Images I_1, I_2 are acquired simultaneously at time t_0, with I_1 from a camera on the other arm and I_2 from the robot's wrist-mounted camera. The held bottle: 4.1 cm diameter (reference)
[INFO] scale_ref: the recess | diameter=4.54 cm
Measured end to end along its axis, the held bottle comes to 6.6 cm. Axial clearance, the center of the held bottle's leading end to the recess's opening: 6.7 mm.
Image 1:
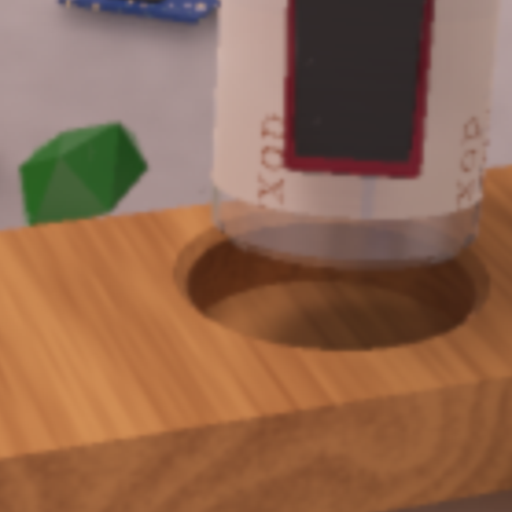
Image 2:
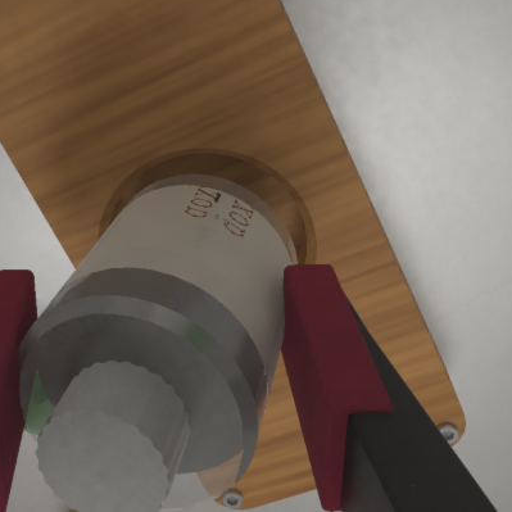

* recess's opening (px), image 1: (331, 273)
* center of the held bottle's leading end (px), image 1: (343, 235)
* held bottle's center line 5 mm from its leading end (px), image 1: (345, 203)
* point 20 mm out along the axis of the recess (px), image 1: (337, 156)
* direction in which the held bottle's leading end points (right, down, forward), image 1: [-0.04, 0.94, 0.34]
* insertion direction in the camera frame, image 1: [-0.01, 0.86, 0.51]
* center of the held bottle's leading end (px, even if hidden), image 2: (204, 258)
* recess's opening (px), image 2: (205, 249)
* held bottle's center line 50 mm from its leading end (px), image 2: (134, 399)
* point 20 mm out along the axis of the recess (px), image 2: (201, 295)
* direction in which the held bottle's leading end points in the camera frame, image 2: [0.29, -0.36, 0.89]
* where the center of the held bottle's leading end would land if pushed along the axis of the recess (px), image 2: (205, 244)
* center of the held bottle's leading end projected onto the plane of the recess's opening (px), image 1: (341, 273)

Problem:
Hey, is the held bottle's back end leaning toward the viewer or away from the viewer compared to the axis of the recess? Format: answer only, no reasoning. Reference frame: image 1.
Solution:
away

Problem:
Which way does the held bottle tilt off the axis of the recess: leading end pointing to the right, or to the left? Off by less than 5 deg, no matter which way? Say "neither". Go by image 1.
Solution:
neither
